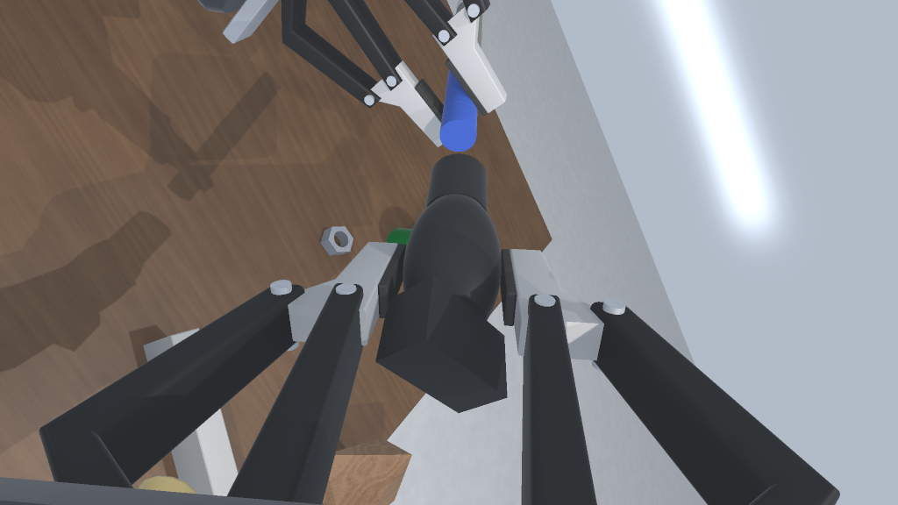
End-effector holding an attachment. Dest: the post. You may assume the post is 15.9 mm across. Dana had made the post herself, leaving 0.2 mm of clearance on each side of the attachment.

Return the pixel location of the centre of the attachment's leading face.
(458, 178)

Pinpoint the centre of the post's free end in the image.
(457, 136)

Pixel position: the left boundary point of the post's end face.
(439, 134)

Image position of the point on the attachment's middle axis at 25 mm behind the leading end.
(455, 218)

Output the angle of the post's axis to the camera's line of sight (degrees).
34

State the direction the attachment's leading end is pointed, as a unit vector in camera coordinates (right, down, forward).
[0.06, -0.69, 0.72]

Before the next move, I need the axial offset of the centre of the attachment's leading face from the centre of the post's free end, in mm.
27.9

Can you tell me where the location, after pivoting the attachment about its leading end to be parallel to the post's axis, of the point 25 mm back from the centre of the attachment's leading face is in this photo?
(455, 224)

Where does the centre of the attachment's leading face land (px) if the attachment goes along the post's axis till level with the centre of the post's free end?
(462, 136)

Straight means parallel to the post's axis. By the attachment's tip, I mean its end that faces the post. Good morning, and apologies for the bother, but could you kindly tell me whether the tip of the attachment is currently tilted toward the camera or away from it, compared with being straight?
Away

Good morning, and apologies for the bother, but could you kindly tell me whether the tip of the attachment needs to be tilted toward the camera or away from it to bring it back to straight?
Toward

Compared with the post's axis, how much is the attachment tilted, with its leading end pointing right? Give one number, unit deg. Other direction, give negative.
0

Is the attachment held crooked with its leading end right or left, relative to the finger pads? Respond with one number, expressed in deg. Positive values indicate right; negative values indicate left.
-1
